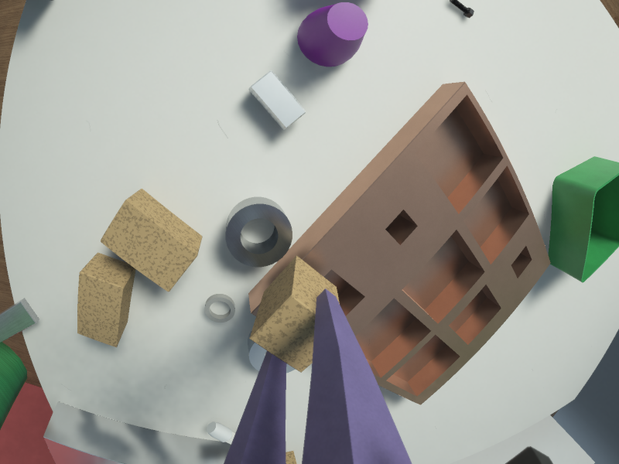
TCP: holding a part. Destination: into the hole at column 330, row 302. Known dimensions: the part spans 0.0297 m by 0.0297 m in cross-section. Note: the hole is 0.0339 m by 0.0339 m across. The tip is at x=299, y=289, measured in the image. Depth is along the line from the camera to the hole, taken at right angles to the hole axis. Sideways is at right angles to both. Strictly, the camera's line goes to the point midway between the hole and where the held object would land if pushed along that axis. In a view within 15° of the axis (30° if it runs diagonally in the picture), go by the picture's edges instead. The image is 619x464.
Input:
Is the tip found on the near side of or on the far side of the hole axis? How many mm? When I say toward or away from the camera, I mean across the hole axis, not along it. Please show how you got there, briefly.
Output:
Tip at x=299, y=289, hole at x=330, y=302
Gap along the axis ≈ 7.5 mm
Pushed straight in, it lands at x=297, y=282
Its miss has a component of 32.1 px to the near side
Scale that way ≈ 1.33 px/mm
Offset = 32.1 / 1.33 = 24.1 mm
Answer: 24.1 mm to the near side

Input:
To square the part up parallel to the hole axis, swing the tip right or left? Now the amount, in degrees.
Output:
10° left

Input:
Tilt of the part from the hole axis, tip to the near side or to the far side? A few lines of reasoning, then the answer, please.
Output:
Tip at x=299, y=289
30 mm back along its center line: x=298, y=315
If it were straight, that would be at x=312, y=318
The difference has a component of 8.1 px to the near side
At about 1.6 px/mm, that's 8.1 / 1.6 = 5.1 mm
Its rear end leans asin(5.1 / 30) = 10° that way, so its tip points to the far side
Answer: far side

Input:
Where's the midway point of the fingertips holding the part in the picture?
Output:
x=301, y=320

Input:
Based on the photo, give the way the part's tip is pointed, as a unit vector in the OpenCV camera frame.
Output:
[0.00, -0.26, 0.97]

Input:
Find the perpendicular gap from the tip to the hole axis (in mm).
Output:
27.6
